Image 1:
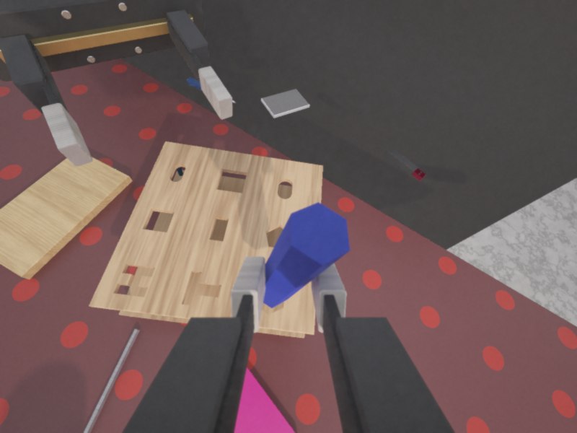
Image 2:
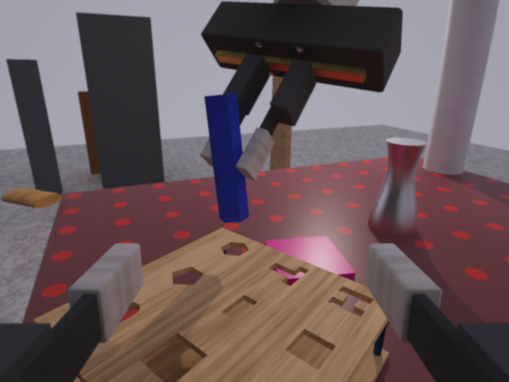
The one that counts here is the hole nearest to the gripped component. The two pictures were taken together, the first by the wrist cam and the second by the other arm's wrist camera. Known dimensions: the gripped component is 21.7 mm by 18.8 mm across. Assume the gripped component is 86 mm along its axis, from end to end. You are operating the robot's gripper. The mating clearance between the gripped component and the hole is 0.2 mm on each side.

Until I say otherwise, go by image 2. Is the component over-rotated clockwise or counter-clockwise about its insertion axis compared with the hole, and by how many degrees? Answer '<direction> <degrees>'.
counter-clockwise 6
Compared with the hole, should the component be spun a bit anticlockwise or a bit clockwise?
clockwise
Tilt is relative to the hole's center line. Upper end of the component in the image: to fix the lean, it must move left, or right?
right
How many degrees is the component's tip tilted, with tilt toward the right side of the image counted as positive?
6°
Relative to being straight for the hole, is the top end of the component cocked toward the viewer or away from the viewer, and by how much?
Away from the viewer, 5°
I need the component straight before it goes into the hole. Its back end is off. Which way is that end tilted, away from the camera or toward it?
Away from the camera.
